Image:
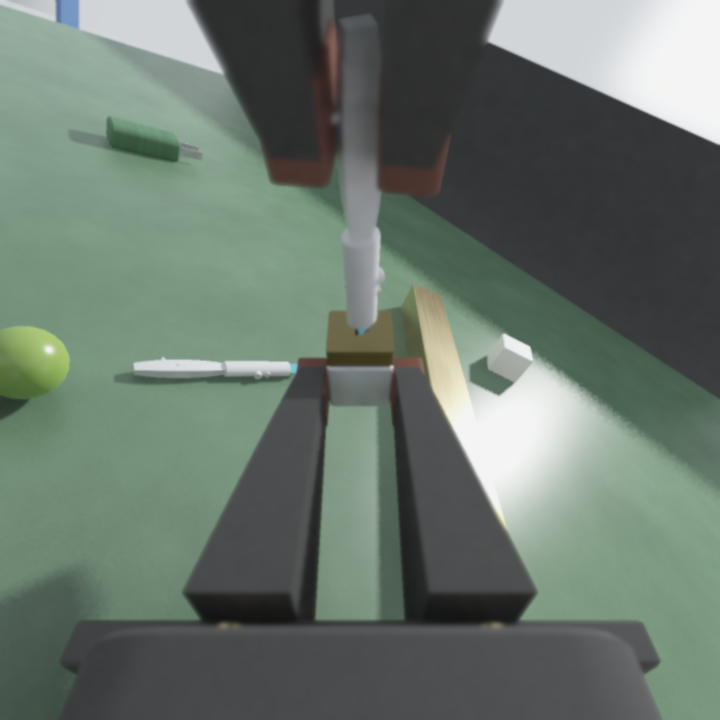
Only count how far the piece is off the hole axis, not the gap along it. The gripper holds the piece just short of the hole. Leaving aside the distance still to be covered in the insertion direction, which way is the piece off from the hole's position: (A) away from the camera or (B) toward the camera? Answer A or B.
B
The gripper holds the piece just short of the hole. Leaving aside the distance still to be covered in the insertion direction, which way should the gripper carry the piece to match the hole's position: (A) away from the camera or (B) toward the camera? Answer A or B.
A
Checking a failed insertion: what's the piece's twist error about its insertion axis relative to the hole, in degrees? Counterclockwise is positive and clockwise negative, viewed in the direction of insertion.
18°
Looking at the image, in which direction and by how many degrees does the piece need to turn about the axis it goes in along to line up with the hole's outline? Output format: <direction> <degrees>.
clockwise 18
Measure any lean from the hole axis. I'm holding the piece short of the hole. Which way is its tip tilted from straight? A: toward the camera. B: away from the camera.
B
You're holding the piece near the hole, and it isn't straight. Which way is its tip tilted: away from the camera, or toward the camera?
away
